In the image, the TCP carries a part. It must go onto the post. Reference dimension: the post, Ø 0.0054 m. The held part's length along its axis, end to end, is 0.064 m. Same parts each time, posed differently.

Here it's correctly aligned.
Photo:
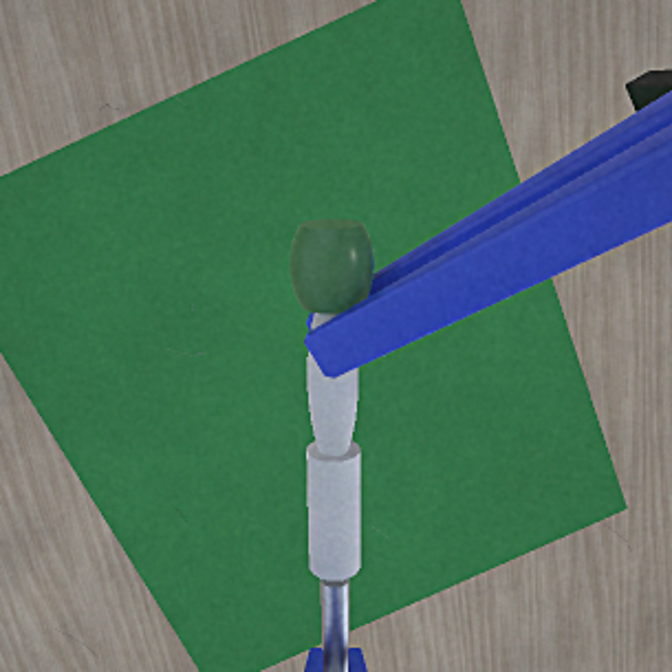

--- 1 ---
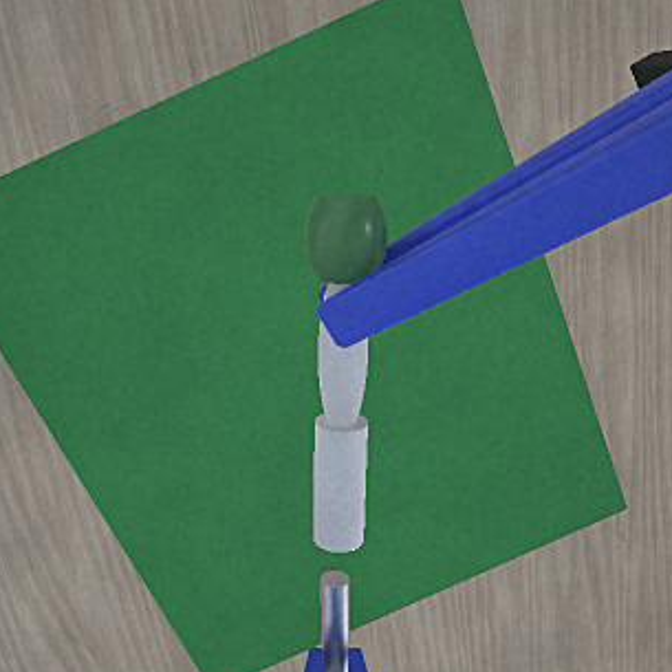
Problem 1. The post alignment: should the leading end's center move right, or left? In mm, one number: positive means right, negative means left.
-0.8
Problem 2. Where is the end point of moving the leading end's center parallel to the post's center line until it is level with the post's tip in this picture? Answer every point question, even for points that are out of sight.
[338, 568]

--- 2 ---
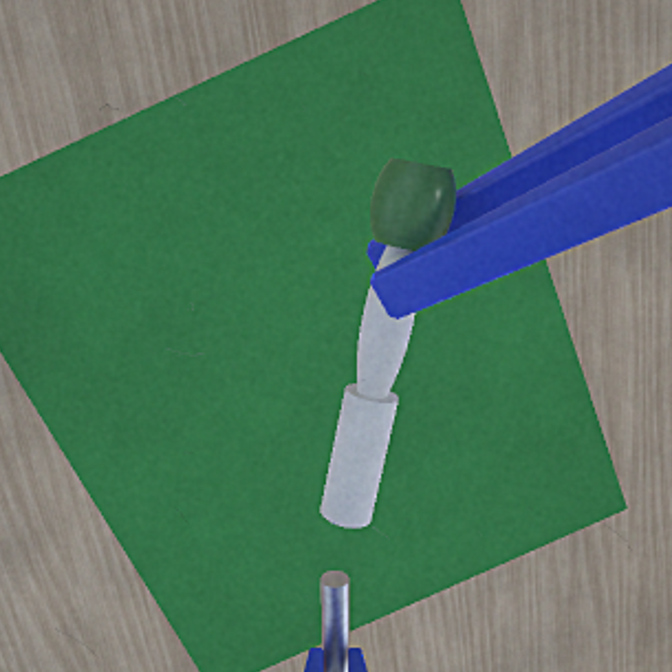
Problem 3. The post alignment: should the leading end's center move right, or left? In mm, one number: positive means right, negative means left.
-2.1
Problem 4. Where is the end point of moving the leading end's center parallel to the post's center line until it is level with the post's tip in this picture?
[345, 574]

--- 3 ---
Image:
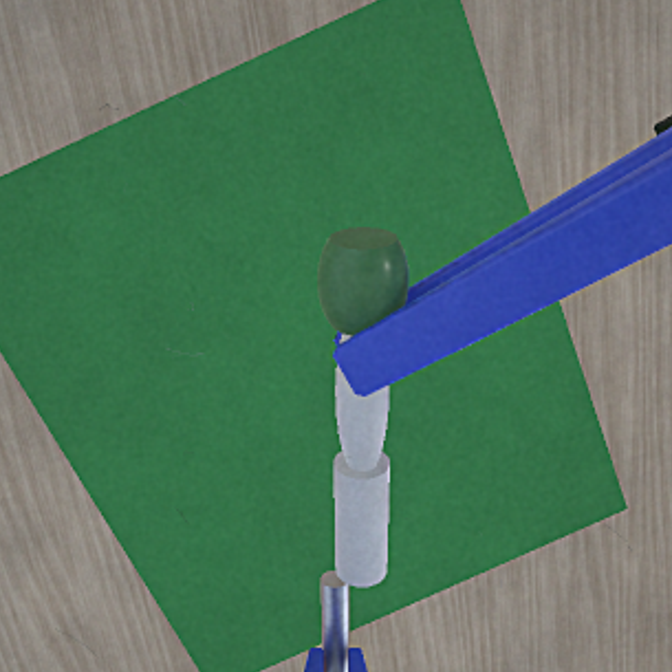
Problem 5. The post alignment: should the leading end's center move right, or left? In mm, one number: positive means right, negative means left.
-5.0
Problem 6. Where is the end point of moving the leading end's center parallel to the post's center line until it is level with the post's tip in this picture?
[361, 583]

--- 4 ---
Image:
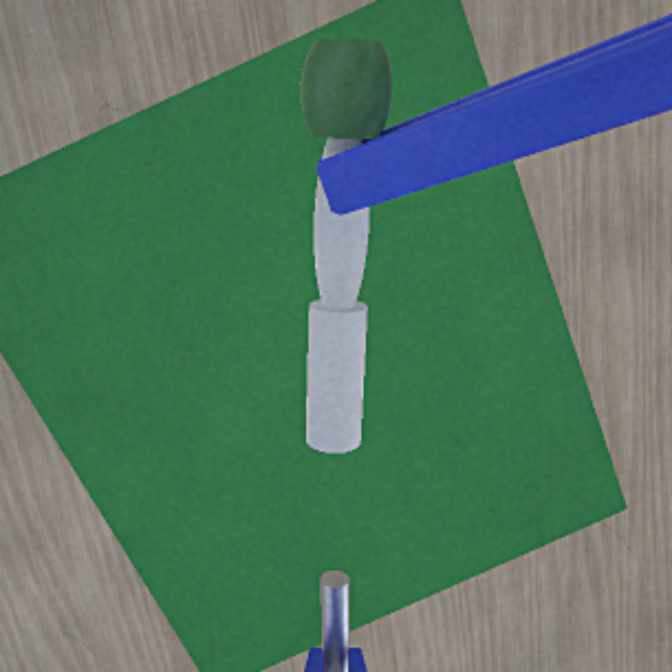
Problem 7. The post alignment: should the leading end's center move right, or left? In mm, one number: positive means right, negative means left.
+0.1
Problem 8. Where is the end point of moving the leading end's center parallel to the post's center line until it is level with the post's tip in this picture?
[334, 584]

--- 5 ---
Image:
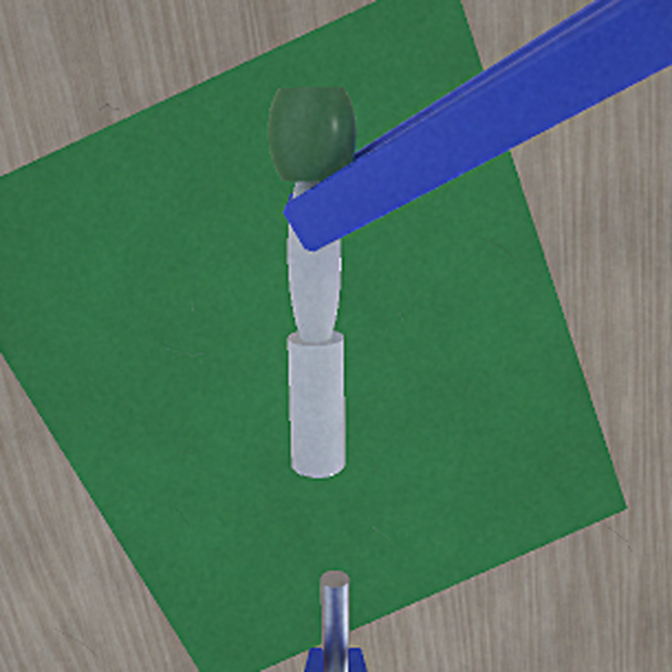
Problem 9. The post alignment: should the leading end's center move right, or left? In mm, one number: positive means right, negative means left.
+2.8
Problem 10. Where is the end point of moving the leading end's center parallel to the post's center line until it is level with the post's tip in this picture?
[320, 574]

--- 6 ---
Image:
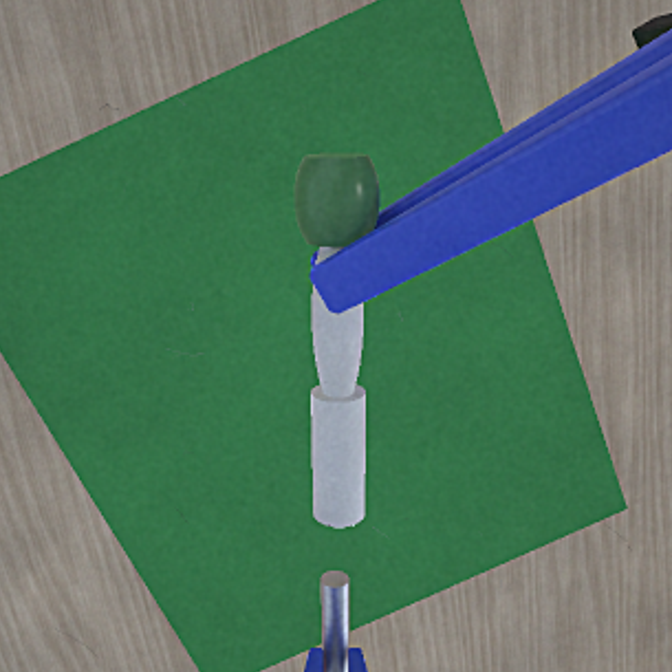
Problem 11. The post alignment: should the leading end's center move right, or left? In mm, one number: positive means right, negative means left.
-0.9
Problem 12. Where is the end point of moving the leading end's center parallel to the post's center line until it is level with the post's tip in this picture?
[339, 574]

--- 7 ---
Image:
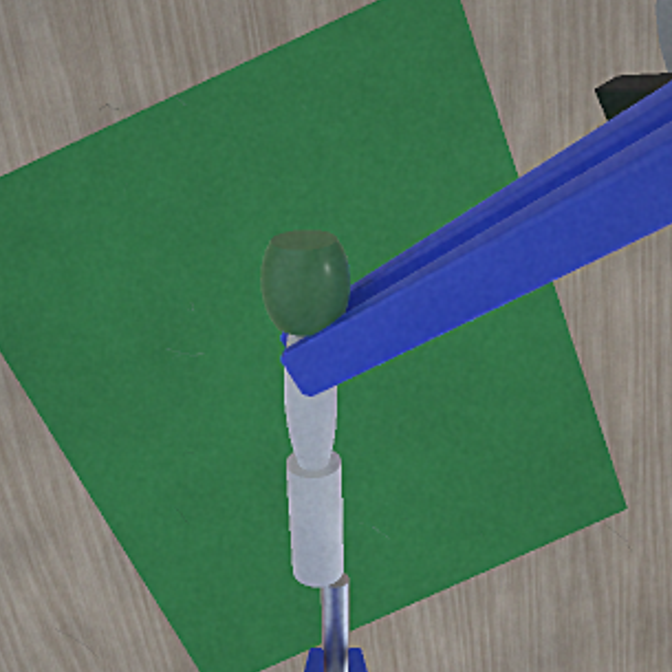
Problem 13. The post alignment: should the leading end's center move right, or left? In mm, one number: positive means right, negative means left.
+3.1
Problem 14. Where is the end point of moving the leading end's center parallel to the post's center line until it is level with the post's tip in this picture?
[318, 580]
